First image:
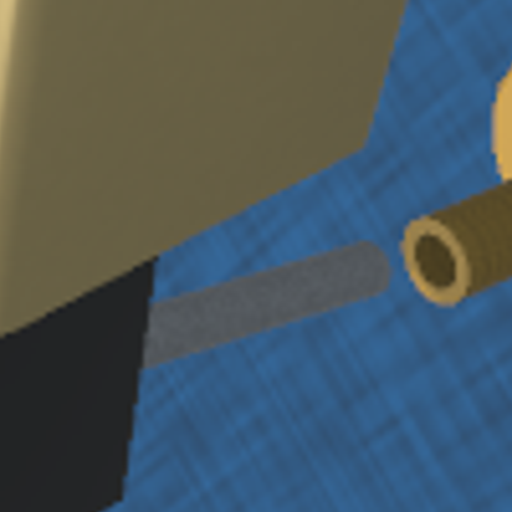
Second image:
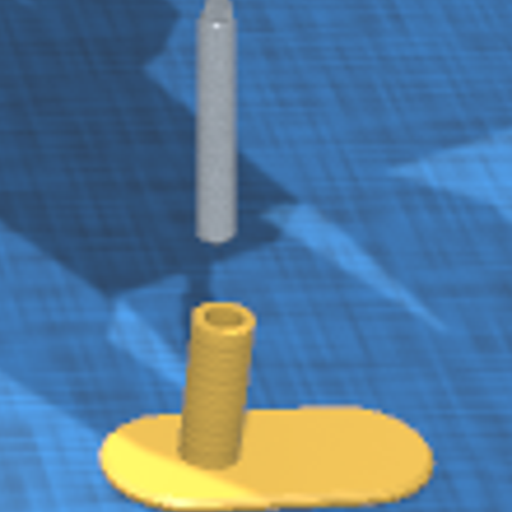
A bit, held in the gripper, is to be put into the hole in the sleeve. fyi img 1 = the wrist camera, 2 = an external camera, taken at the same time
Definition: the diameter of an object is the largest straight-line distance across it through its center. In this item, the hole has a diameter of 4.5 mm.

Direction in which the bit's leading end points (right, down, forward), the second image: [0.03, 0.92, 0.40]
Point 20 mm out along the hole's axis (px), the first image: x=238, y=350
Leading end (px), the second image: x=216, y=237

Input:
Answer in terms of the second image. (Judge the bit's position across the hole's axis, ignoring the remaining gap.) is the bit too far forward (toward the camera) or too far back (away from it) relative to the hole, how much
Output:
too far back, 3 mm

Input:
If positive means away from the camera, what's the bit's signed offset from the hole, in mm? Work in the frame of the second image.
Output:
+3 mm
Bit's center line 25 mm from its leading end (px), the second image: x=216, y=29
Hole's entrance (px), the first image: x=435, y=261

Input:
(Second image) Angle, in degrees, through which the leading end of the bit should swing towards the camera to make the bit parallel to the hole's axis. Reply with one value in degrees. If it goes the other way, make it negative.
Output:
-6

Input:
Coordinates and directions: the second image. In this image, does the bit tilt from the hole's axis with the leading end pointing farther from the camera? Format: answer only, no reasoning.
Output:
No
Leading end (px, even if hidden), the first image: x=374, y=266
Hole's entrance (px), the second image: x=224, y=317

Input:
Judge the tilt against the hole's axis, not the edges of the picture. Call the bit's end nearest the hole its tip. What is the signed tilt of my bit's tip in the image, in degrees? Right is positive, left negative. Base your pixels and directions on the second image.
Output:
6°

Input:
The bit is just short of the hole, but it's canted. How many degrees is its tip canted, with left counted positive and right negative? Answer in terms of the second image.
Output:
-6°
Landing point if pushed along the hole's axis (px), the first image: x=453, y=231
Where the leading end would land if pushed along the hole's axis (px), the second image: x=209, y=300
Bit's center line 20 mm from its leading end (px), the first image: x=173, y=328
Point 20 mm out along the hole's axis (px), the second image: x=241, y=163
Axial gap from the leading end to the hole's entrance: 8 mm

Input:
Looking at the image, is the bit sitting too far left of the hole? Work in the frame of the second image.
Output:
Yes

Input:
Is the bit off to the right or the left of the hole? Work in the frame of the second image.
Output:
It's off to the left.

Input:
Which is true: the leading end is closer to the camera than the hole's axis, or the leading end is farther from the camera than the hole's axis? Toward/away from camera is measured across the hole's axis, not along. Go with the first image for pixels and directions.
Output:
Closer

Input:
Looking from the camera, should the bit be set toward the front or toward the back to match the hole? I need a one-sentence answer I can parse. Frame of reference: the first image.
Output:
It should be set toward the back.
